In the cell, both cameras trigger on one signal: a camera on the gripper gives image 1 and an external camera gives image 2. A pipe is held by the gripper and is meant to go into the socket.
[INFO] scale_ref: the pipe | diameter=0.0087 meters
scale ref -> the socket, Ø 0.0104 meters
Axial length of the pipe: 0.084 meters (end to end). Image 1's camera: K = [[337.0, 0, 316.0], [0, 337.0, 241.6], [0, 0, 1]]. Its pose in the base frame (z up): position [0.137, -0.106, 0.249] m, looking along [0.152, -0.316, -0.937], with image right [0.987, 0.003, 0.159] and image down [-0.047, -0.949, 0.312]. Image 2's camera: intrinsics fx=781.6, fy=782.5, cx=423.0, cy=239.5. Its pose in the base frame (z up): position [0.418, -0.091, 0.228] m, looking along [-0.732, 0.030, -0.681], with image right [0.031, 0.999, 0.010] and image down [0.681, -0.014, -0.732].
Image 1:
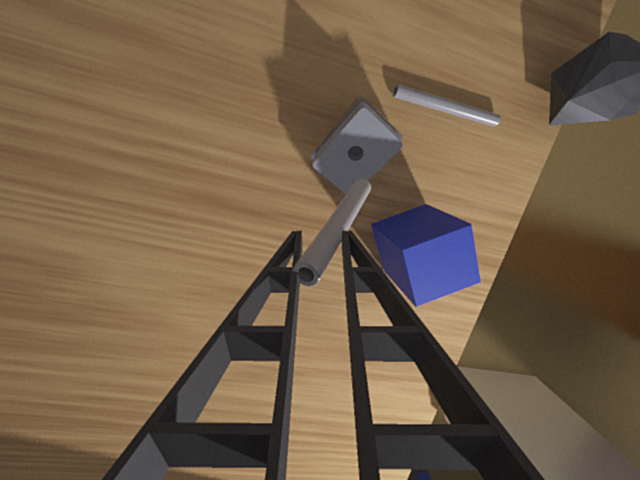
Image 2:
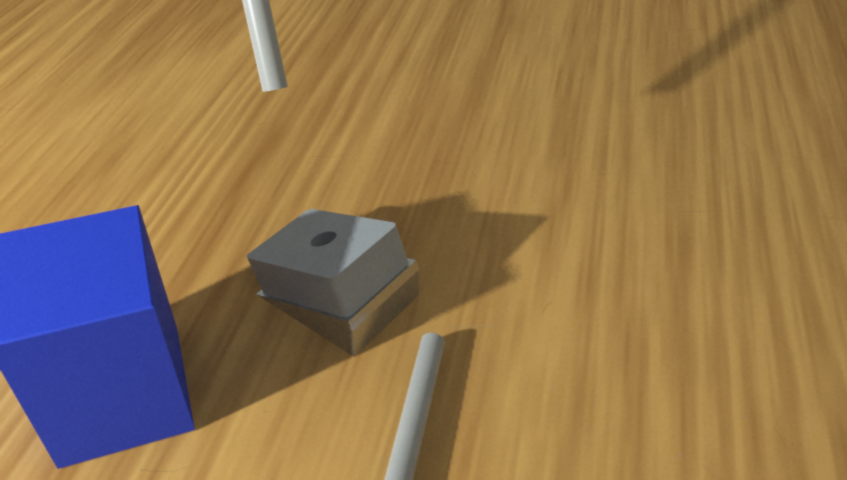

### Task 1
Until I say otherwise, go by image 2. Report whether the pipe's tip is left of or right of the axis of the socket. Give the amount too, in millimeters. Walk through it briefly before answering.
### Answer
Leading end at (275, 89), socket at (323, 238)
Gap along the axis ≈ 60.8 mm
Pushed straight in, it lands at (333, 238)
Its miss has a component of 9.5 px right
Scale that way ≈ 2.65 px/mm
Offset = 9.5 / 2.65 = 3.6 mm
=> Right, 3.6 mm

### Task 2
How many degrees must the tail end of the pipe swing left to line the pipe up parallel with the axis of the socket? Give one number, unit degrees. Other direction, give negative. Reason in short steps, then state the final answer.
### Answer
Leading end at (275, 89)
20 mm back along its center line: (262, 29)
If it were straight, that would be at (253, 32)
The difference has a component of 9.6 px right
At about 3.04 px/mm, that's 9.6 / 3.04 = 3.2 mm
Its tail end leans asin(3.2 / 20) = 9° that way, so its leading end points left
=> 9

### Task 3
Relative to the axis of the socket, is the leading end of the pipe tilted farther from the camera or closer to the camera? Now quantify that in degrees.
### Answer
Closer, 13°

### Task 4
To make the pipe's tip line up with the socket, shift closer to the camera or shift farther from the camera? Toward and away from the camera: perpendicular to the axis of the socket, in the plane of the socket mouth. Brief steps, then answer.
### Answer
Image 2: leading end at (275, 89), socket at (323, 238)
Image 1: leading end at (362, 186), socket at (355, 153)
Let g be the gap along the axis, d the offset away from image 2's camera, and s the offset to the right in image 2
s ≈ 3.6 mm
In image 2 it looks 53.3 mm out along the axis: 0.9 g + 0.45 d = 53.3
In image 1 it looks 2.1 mm across the axis (right is positive): -0.99 d - 0.13 s = 2.1
Solving: g = 60.5 mm, d = -2.6 mm
=> Farther

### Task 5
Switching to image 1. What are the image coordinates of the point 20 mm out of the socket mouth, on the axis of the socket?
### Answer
(356, 164)

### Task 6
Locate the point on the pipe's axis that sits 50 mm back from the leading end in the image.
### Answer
(335, 228)

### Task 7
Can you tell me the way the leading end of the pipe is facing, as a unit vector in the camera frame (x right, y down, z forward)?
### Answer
[0.32, -0.45, 0.83]

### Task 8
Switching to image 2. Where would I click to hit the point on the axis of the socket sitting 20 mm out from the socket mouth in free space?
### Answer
(305, 193)

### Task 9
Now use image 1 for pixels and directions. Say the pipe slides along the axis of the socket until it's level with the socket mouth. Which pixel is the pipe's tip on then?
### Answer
(358, 147)

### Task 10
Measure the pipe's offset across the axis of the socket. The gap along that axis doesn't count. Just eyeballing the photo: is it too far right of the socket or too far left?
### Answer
It's too far right.

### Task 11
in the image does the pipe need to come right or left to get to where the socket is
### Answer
left

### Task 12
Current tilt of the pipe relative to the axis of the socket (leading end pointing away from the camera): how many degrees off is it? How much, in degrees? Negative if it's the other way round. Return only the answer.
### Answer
8
